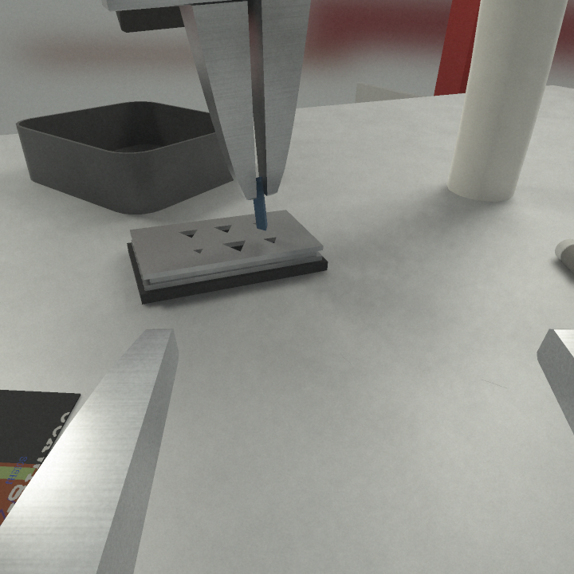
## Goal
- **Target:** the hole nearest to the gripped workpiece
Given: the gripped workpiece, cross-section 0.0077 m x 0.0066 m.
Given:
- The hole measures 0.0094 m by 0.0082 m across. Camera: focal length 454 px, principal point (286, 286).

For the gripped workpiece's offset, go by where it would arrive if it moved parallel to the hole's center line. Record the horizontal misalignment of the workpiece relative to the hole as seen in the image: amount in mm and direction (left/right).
5 mm left
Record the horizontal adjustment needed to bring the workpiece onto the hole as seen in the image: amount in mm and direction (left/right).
5 mm right
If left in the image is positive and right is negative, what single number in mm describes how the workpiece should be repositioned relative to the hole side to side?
-5 mm
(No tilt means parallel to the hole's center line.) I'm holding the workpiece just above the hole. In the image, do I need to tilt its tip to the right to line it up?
No
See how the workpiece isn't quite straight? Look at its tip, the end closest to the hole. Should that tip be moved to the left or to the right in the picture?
Left
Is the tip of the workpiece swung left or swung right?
It's swung right.
